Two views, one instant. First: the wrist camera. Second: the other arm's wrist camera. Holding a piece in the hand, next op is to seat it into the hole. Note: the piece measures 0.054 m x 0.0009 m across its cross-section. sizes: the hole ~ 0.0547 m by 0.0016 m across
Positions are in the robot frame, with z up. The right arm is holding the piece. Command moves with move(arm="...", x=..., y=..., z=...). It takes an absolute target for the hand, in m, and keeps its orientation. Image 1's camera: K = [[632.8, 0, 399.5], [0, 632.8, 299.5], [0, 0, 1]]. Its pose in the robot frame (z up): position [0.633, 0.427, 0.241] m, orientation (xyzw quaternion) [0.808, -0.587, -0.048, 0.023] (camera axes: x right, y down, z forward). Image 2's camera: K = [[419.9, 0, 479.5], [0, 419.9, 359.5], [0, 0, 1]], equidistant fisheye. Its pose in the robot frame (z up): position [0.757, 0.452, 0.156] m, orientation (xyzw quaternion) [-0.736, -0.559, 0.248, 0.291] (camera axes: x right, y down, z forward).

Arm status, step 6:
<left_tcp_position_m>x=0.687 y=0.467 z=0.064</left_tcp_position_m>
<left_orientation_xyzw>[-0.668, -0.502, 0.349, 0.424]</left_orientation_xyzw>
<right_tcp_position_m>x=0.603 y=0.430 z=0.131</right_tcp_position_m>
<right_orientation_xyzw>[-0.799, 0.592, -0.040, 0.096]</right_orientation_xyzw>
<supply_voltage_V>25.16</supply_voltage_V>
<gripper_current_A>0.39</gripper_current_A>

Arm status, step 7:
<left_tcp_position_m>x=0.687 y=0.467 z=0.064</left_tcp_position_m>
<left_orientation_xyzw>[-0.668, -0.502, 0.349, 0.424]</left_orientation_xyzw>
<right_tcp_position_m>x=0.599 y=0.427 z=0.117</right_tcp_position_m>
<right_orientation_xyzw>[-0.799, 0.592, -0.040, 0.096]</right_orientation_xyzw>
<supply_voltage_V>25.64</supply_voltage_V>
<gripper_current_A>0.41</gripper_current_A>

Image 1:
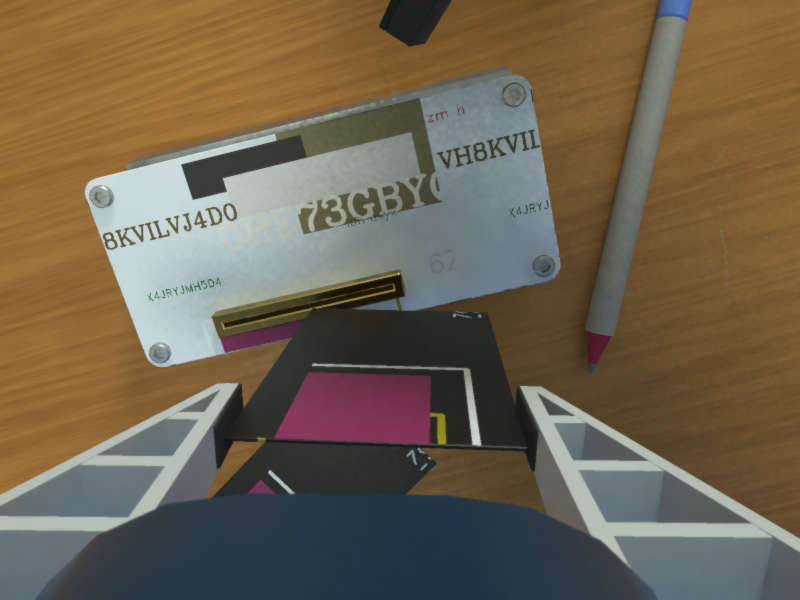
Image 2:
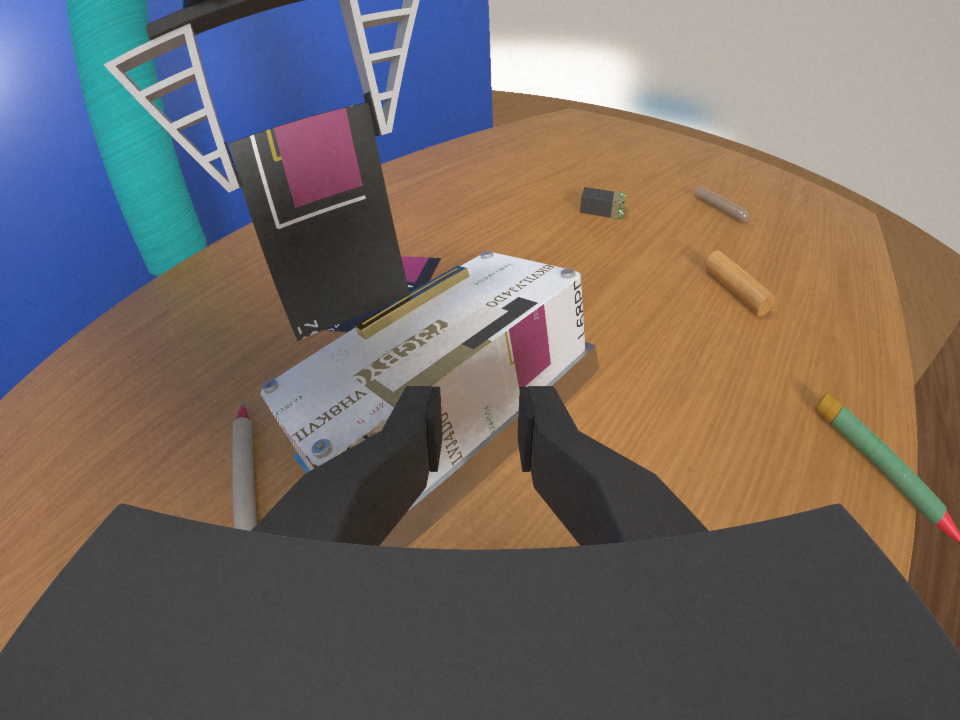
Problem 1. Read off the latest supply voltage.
25.64 V
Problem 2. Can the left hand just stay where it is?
move(arm="left", x=0.687, y=0.467, z=0.064)
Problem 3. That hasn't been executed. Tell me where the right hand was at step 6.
x=0.603 y=0.430 z=0.131
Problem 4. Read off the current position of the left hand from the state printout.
x=0.687 y=0.467 z=0.064
